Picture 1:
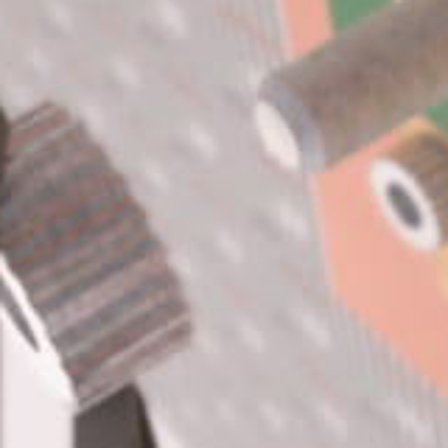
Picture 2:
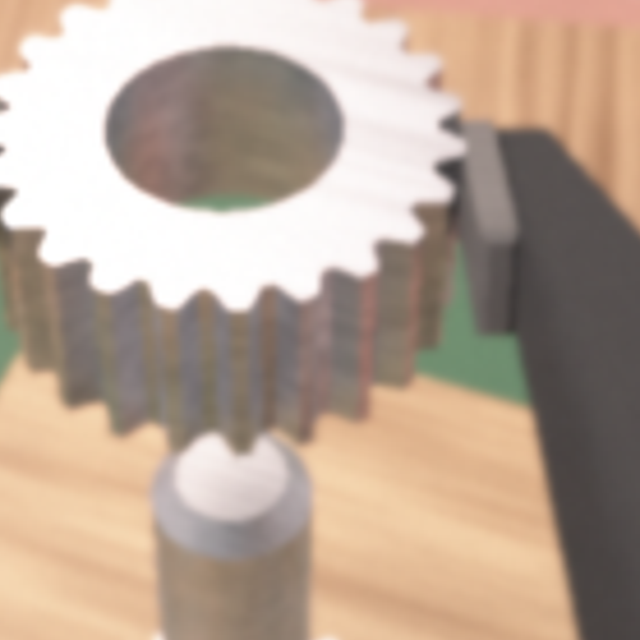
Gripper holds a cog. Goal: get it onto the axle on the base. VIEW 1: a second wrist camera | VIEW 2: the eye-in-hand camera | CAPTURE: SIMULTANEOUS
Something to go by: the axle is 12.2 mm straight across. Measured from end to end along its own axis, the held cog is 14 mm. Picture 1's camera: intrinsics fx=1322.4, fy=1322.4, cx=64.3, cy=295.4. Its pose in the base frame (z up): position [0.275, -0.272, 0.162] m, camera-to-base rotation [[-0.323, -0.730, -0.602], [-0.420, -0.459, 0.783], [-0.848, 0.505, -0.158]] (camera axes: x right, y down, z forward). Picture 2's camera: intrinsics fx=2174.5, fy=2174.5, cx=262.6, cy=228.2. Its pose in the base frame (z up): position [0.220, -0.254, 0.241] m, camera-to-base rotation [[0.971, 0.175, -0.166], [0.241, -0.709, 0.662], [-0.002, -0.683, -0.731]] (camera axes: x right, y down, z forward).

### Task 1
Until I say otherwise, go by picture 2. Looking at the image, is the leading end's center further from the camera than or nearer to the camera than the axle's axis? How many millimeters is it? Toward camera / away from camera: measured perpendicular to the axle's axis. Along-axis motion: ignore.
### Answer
1.6 mm further
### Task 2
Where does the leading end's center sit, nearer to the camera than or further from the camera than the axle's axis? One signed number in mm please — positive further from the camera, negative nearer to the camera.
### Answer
1.6
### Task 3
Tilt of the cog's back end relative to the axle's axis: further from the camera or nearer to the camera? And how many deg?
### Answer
0°
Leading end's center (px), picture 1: x=115, y=224
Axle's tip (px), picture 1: x=276, y=135
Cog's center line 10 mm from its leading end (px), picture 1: x=35, y=271
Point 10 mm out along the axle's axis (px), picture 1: x=199, y=180
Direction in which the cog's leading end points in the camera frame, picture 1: [0.85, -0.51, 0.15]
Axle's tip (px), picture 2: x=231, y=474
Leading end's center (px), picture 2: x=227, y=277
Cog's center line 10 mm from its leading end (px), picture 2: x=224, y=173
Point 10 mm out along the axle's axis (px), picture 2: x=229, y=389
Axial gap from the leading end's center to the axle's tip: 20.1 mm
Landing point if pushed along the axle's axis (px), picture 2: x=231, y=457
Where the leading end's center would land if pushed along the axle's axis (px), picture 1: x=269, y=132
